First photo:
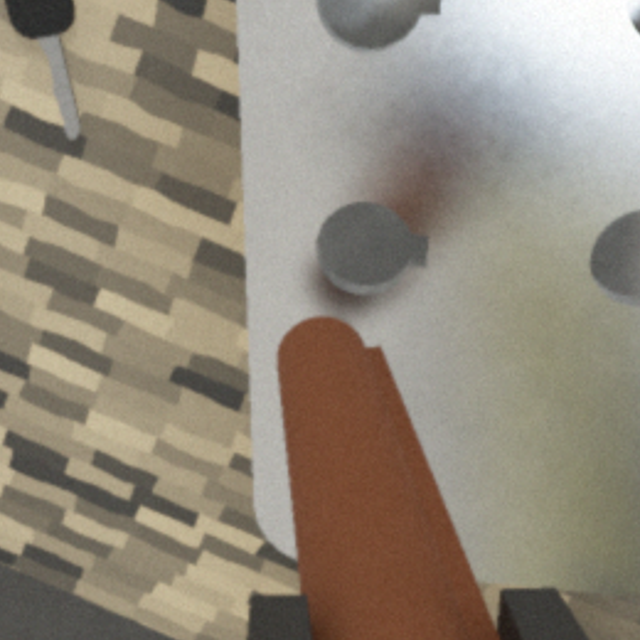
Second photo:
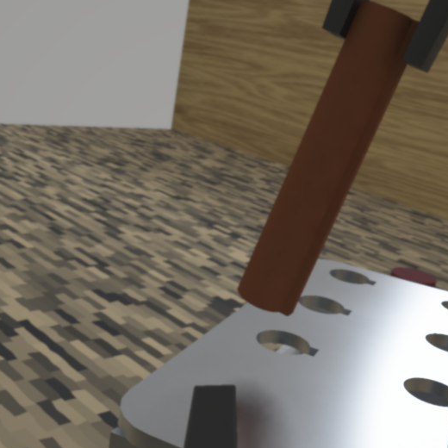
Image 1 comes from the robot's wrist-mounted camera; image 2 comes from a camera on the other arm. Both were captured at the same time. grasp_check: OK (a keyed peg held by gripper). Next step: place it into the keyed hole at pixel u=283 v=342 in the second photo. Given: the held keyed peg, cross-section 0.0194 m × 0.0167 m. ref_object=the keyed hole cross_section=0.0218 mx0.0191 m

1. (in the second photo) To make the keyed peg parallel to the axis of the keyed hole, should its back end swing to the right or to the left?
Left
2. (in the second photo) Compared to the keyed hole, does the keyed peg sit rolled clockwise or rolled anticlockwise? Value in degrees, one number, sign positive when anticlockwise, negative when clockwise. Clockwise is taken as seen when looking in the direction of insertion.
0
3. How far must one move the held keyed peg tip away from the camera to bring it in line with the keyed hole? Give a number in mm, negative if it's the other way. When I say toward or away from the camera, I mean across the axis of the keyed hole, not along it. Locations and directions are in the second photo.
13
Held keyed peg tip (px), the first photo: (321, 357)
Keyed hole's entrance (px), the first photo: (364, 249)
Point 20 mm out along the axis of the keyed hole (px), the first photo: (354, 286)
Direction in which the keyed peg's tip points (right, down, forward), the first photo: [-0.01, -0.37, 0.93]
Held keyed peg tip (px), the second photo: (260, 300)
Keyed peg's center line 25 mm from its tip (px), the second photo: (290, 231)
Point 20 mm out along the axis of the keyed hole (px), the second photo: (293, 288)
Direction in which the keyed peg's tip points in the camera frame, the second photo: [-0.37, 0.89, 0.25]
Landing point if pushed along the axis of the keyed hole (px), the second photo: (250, 351)
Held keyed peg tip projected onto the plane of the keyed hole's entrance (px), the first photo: (332, 318)
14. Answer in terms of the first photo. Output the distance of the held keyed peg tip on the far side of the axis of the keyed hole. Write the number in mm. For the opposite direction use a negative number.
16
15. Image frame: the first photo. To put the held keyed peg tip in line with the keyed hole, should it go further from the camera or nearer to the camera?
Nearer
